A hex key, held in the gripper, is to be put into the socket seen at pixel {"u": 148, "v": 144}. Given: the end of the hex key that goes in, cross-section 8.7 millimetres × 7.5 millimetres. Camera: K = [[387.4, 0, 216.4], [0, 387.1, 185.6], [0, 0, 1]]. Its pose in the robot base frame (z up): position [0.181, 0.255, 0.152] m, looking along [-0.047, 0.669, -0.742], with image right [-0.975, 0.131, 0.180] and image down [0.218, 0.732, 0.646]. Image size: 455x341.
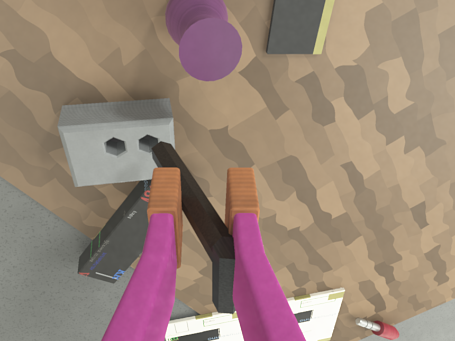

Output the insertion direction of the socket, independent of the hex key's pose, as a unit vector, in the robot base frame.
[0.00, 0.00, -1.00]
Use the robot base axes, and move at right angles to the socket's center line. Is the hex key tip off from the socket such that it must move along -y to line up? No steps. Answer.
no
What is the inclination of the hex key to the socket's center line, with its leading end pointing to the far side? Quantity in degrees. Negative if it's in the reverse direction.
2
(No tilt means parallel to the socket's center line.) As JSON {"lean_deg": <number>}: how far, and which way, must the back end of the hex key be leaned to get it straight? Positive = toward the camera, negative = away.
{"lean_deg": -2}
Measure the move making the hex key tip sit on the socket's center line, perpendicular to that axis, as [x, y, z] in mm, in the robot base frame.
[5.7, 6.8, 0.0]
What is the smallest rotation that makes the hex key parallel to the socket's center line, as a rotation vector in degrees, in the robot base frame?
[0, 14, 0]
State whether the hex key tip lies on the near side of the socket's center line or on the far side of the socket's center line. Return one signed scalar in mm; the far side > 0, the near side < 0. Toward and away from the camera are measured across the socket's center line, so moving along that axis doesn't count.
-7.6
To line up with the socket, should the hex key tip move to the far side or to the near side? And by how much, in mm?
far side, 7.6 mm
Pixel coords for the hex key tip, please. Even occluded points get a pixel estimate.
[161, 150]
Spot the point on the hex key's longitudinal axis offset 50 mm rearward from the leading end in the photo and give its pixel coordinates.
[217, 241]
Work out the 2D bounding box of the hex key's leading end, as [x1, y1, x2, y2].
[152, 141, 169, 158]
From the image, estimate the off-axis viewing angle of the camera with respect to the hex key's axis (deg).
36°
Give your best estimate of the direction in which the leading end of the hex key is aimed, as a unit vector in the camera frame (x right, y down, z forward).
[-0.42, -0.57, 0.70]
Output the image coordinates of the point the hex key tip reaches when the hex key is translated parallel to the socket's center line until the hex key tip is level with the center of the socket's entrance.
[158, 127]
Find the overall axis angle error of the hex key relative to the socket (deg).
14°
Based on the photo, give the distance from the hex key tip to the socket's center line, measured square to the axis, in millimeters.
8.9 mm
